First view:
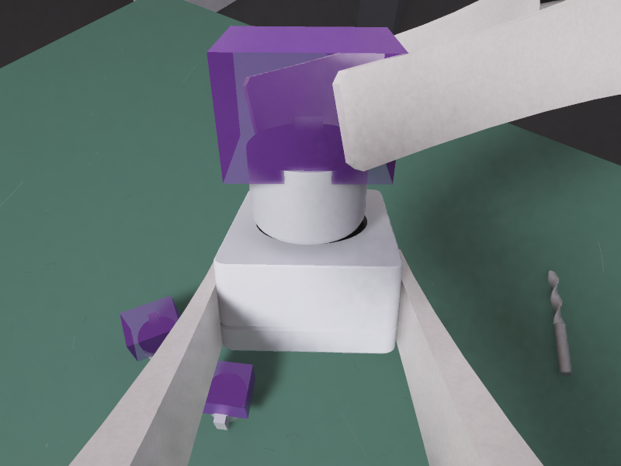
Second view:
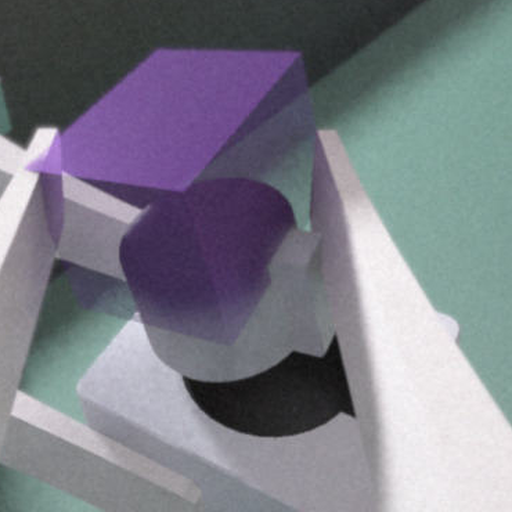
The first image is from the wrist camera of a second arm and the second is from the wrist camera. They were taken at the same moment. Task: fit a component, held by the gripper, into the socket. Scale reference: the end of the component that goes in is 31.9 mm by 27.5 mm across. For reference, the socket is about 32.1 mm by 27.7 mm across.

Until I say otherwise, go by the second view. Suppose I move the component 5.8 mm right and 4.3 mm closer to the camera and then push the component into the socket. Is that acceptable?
Not yet. Tilt the component's back end 8° right and 4° closer to the camera, pivoting on its leading end. Roll it 2° clockwise, as seen from its back end. Then make that move, and guide it straight in.
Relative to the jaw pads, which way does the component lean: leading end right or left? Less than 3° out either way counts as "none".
right
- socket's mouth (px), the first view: (311, 219)
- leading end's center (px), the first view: (308, 213)
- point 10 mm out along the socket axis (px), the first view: (311, 183)
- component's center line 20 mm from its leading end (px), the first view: (308, 136)
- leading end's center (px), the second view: (231, 317)
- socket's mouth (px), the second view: (270, 355)
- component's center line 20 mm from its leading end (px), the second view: (202, 220)
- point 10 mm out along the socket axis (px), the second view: (267, 311)
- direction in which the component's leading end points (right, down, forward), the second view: [0.24, 0.86, 0.45]
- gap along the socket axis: 4.7 mm
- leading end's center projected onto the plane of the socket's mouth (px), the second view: (233, 336)
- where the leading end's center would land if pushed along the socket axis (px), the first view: (308, 230)
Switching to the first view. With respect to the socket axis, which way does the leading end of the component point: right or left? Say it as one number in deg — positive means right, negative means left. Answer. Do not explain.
0
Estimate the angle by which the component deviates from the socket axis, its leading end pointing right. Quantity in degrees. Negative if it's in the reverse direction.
0
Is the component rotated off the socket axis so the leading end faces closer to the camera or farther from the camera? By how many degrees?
9° farther
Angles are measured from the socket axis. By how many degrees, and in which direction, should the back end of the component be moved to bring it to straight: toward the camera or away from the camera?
9°, away from the camera
